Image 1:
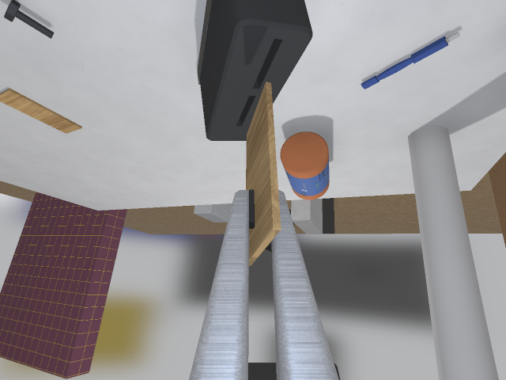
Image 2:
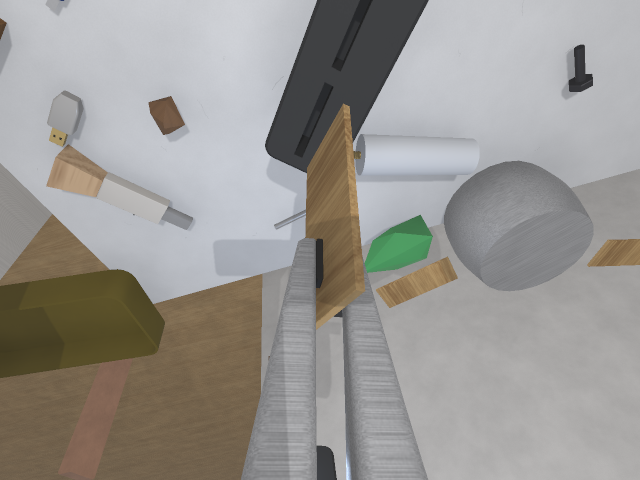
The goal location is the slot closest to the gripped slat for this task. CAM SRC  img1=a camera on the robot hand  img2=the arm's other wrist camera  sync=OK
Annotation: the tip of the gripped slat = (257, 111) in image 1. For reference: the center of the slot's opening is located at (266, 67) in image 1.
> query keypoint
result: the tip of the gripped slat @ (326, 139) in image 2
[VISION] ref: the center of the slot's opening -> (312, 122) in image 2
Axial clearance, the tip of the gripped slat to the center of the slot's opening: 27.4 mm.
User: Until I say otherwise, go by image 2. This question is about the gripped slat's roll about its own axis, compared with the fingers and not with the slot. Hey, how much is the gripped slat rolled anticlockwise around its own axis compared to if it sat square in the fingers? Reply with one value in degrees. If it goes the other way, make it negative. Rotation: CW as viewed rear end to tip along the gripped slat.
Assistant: -16

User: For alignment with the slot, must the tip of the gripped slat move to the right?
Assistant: No

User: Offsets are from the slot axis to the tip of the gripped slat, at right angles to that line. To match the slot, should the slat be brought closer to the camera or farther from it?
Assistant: Farther

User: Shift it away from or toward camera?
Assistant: Away

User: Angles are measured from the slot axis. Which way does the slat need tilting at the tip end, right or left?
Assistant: Right

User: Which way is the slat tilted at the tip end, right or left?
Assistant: Left

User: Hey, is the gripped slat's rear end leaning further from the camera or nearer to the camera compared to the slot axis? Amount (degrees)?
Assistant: Further, 18°

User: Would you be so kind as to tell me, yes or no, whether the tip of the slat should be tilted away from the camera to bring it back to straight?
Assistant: Yes
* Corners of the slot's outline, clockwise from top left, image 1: (274, 38), (282, 39), (259, 89), (252, 88)
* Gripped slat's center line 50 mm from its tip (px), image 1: (259, 181)
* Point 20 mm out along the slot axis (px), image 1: (271, 96)
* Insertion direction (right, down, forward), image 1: [-0.15, -0.96, 0.26]
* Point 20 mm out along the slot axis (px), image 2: (307, 135)
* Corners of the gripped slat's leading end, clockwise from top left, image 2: (343, 103), (349, 106), (312, 169), (307, 167)
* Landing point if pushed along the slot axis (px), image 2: (330, 121)
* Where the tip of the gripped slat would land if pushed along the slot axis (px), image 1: (250, 71)

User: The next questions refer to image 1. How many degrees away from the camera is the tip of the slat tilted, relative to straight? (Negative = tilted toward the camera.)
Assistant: 20°

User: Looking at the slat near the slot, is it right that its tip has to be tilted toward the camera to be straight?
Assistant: Yes
